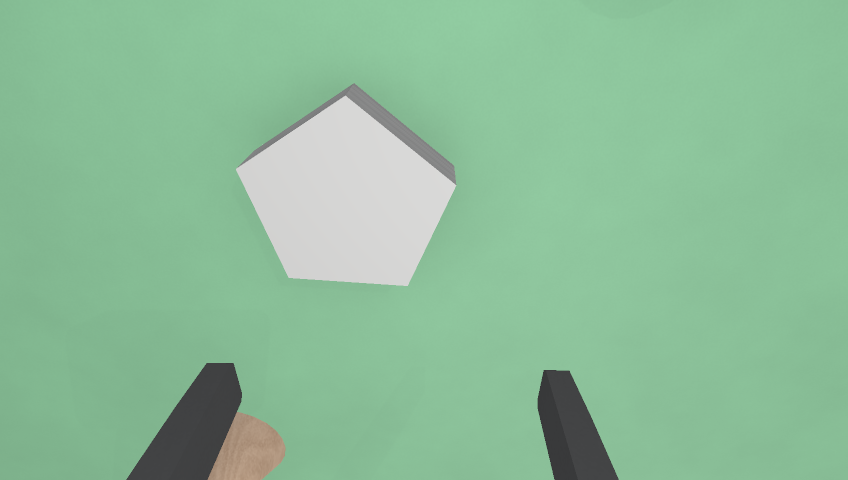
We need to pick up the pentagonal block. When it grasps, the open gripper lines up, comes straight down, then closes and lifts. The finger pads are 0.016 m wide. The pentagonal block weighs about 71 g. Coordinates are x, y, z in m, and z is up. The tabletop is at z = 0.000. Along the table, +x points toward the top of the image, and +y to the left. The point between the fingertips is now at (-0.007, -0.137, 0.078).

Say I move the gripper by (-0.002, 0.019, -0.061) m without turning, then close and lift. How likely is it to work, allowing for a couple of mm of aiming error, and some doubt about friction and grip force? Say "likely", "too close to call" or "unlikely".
too close to call
